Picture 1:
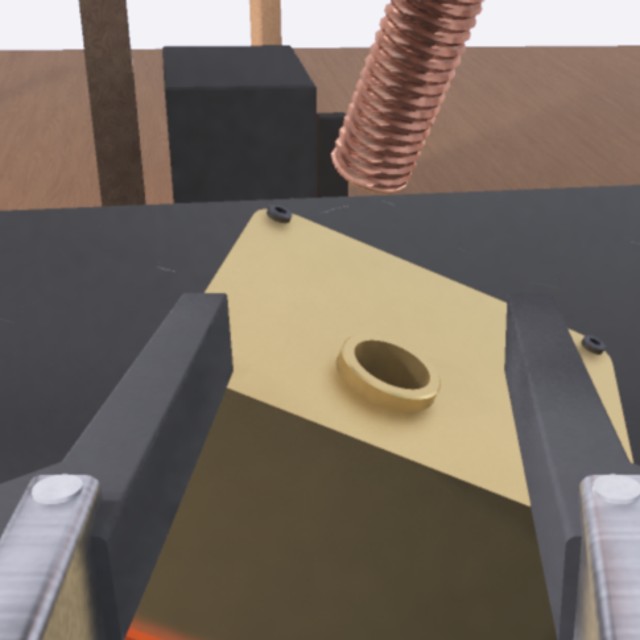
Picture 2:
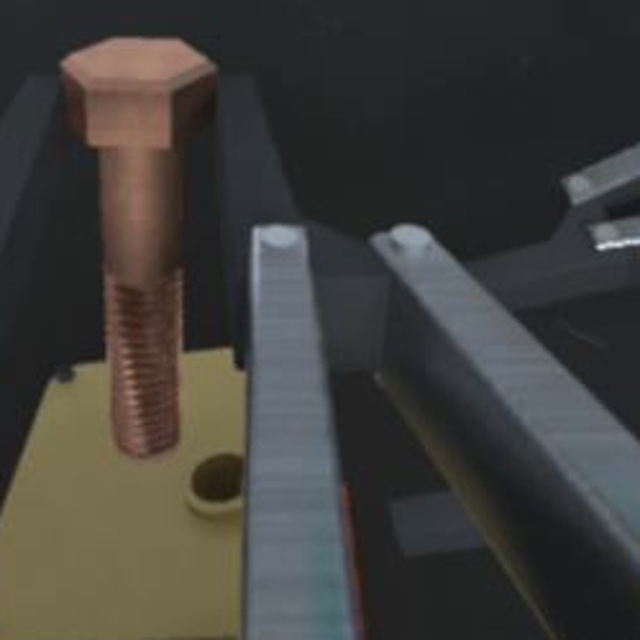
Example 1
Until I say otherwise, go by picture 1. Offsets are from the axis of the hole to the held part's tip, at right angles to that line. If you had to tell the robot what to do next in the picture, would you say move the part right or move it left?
I'd say move it right.

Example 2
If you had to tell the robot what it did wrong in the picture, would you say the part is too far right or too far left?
I'd say it's too far left.

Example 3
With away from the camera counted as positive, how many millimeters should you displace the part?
-8.5 mm

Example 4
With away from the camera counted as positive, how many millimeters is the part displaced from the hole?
8.5 mm

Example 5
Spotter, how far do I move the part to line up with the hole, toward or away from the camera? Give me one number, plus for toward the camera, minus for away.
+8.5 mm

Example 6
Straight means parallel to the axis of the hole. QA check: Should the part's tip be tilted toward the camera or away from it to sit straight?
The tip should be tilted 12° toward the camera.

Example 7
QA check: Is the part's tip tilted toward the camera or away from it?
The tip is tilted 12° away from the camera.
